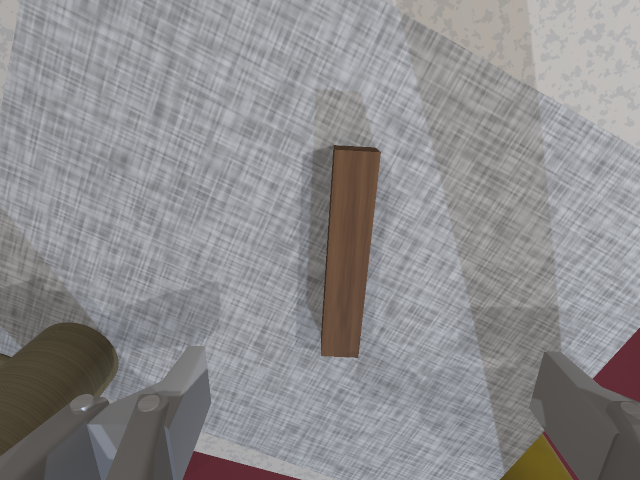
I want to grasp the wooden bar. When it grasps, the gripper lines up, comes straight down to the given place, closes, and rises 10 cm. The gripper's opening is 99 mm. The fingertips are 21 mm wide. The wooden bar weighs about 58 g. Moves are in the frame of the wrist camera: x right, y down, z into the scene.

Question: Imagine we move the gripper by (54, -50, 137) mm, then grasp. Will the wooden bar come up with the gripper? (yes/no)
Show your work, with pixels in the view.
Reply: Open fingertips: (349, 226) and (498, 229)
Their height above the table: 13 mm
Way in: a finger hits the wooden bar at (342, 247).
Answer: no

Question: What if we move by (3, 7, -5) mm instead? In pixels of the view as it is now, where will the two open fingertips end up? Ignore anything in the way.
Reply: (214, 406) and (557, 411)

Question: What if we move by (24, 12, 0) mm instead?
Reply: (286, 414) and (614, 419)

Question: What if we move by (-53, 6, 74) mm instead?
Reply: (145, 334) and (343, 337)

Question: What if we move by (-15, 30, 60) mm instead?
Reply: (214, 394) and (428, 397)

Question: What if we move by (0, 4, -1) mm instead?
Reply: (207, 388) and (537, 393)

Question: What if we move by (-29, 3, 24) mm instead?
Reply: (149, 359) and (419, 363)
